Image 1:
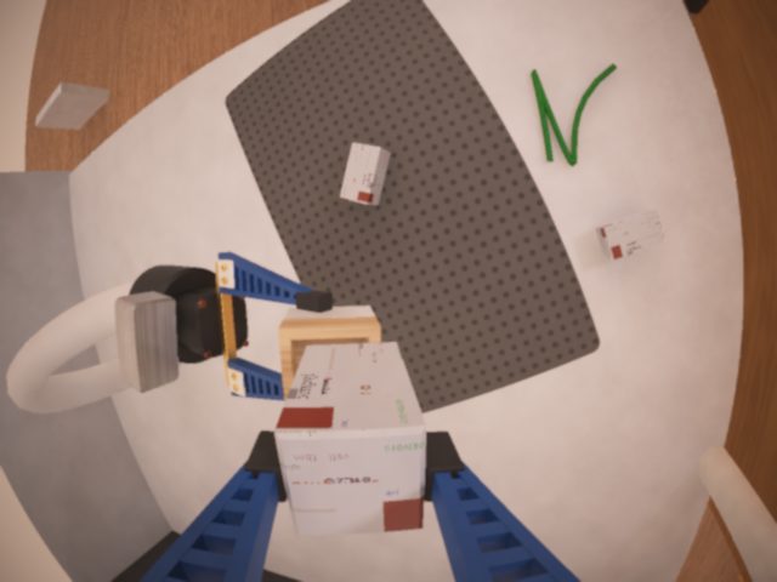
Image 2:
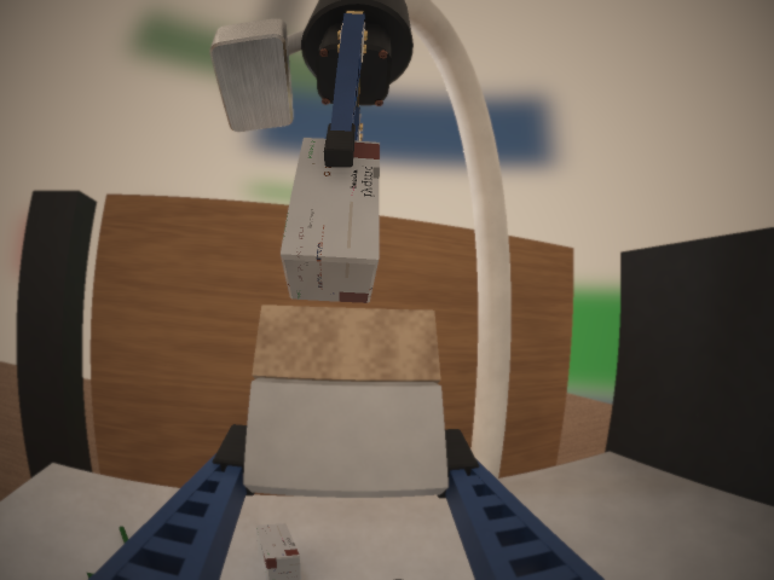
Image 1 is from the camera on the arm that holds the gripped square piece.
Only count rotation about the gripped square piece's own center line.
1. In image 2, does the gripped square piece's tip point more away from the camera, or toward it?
Toward
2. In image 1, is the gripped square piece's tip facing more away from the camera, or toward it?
Away
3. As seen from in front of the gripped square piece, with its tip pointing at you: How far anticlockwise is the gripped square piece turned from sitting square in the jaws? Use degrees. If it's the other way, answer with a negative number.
-3
